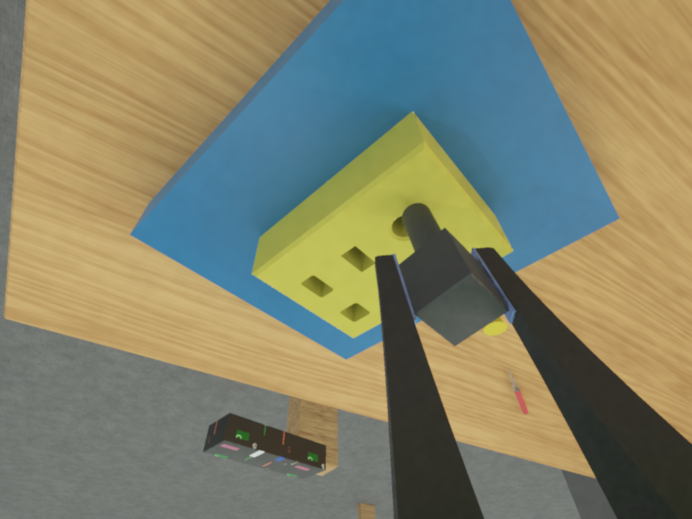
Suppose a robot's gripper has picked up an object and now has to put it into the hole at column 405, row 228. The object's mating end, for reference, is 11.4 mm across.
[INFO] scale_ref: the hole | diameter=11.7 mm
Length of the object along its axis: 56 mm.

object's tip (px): x=416, y=216
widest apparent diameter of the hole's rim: 28 px
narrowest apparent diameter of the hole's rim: 21 px
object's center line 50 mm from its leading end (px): x=455, y=298
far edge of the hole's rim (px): x=408, y=238
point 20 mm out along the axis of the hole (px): x=413, y=261
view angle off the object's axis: 31°
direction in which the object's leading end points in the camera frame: [-0.07, -0.56, 0.83]
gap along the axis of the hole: 5 mm
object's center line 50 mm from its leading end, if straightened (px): x=443, y=318
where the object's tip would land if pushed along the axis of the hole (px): x=414, y=208
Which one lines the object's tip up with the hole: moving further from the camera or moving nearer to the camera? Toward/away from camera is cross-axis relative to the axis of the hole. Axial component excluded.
further
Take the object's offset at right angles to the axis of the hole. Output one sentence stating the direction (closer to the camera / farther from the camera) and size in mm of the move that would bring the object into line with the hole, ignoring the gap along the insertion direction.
Move it 9 mm farther from the camera.
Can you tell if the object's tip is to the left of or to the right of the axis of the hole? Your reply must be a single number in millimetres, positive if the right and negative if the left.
+5
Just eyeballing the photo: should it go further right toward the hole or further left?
It should go further left.
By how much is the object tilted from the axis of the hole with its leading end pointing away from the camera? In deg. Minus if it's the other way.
+8
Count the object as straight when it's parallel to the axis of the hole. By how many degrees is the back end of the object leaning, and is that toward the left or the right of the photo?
5°, toward the right.
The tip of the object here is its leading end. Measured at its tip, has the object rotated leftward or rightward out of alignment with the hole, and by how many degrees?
Leftward, 5°
